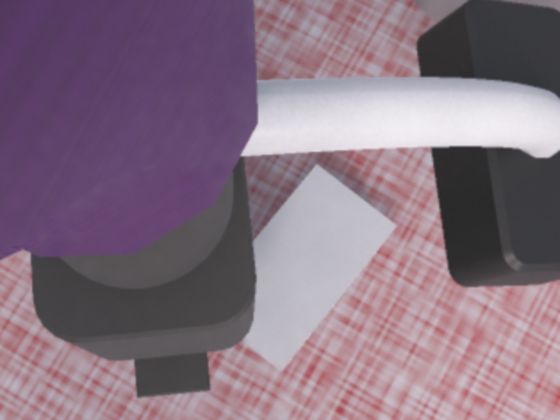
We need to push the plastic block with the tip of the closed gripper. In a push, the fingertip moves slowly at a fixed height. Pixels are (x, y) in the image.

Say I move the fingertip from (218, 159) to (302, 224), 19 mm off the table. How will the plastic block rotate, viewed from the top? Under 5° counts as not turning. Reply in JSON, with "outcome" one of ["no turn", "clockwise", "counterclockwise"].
{"outcome": "clockwise"}
